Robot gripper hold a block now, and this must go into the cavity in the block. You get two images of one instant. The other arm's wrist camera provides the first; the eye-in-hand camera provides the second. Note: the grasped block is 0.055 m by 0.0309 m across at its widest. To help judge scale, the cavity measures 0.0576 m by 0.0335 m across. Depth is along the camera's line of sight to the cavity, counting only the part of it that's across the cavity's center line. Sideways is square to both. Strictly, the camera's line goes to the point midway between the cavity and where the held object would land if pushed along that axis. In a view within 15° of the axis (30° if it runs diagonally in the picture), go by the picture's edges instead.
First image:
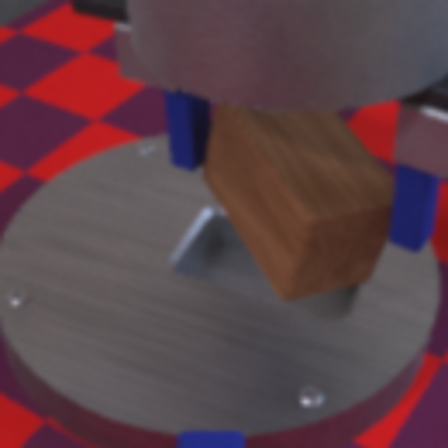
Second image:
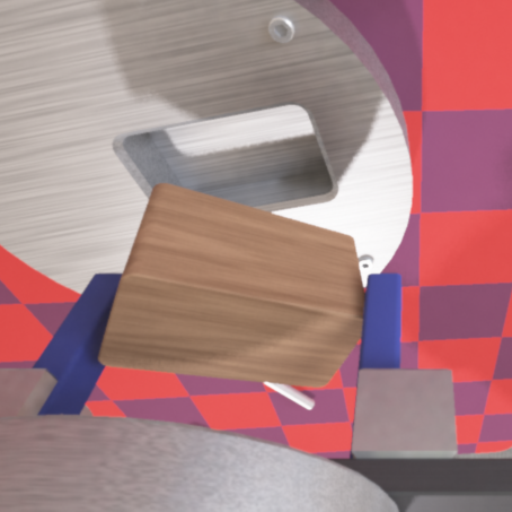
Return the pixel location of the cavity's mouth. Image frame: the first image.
[272, 259]
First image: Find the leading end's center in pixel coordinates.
[284, 224]
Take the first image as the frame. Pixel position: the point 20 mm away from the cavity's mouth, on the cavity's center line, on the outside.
[276, 211]
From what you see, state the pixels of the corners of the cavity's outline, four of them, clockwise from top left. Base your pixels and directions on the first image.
[212, 206], [372, 253], [341, 319], [170, 266]
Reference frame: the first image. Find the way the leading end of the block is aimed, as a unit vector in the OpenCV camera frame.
[-0.18, 0.61, 0.77]
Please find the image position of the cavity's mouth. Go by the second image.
[231, 170]
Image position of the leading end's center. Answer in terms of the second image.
[249, 250]
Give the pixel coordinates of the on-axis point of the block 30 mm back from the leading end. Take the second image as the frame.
[243, 335]
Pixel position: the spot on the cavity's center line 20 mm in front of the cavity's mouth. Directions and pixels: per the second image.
[214, 211]
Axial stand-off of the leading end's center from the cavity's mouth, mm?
25.8 mm
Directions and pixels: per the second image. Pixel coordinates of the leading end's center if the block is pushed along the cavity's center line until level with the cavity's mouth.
[265, 195]
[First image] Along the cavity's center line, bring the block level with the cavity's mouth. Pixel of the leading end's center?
[278, 286]
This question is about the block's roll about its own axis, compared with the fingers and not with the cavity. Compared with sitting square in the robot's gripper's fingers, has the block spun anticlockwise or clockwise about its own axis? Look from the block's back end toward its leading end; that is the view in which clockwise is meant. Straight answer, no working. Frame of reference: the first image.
Clockwise
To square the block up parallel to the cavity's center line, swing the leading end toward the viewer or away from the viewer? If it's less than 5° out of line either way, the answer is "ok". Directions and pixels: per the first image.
ok
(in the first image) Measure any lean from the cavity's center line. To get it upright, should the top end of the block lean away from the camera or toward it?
away
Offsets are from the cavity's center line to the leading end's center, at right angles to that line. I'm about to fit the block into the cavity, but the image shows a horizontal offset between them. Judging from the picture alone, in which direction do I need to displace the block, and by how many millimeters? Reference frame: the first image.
Left, 2.6 mm.
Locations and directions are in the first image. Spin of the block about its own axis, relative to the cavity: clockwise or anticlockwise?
Clockwise
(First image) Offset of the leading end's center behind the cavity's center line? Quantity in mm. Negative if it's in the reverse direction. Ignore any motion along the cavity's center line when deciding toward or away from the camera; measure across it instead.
-12.8
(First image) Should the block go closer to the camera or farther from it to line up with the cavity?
Farther
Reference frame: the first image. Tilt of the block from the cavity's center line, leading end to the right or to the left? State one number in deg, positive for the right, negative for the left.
-9
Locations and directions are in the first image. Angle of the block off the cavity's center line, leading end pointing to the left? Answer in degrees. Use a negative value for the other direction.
9
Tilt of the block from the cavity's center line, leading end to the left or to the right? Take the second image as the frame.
Left
